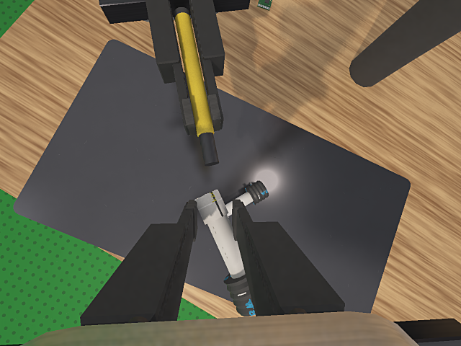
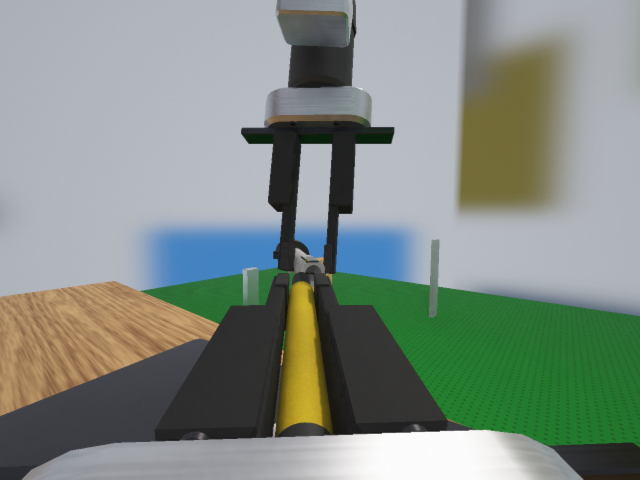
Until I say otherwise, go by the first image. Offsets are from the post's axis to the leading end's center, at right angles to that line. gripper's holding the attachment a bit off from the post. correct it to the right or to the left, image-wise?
to the right

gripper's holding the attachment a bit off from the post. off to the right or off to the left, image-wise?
to the left

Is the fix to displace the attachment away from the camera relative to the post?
No

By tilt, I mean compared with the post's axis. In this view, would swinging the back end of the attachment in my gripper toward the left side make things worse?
No
